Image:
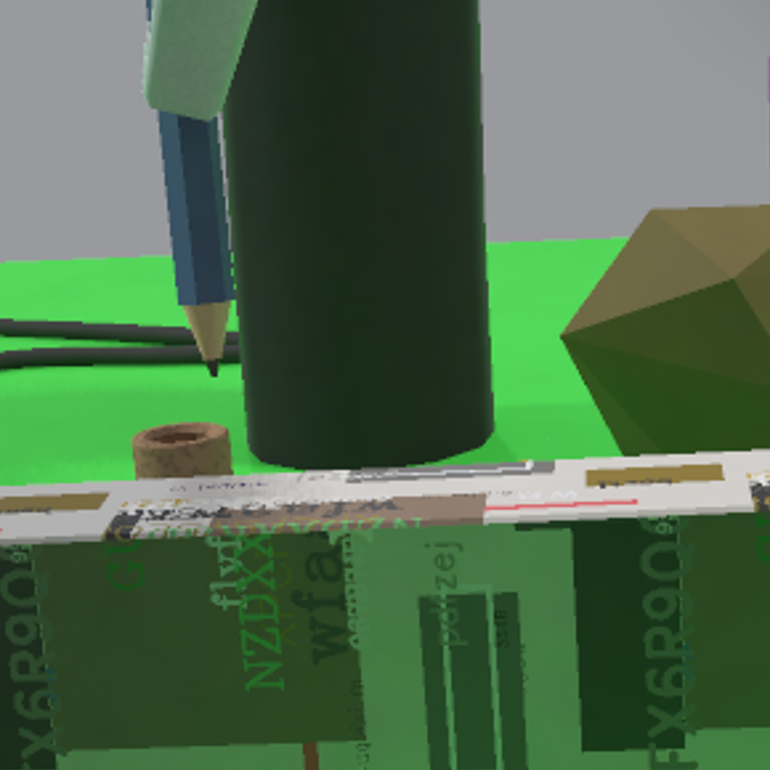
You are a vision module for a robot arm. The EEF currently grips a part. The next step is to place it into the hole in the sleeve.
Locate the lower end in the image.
[214, 377]
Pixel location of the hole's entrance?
[180, 433]
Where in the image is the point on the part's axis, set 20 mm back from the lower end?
[200, 237]
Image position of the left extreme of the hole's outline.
[149, 436]
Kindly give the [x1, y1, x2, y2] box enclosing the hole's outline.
[149, 425, 210, 441]
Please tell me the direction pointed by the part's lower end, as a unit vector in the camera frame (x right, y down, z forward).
[0.09, 0.98, 0.19]
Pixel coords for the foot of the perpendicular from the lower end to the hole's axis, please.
[174, 380]
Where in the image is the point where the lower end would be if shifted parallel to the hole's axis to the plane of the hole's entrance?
[219, 430]
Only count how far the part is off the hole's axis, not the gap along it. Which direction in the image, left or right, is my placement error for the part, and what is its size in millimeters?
Right, 5.7 mm
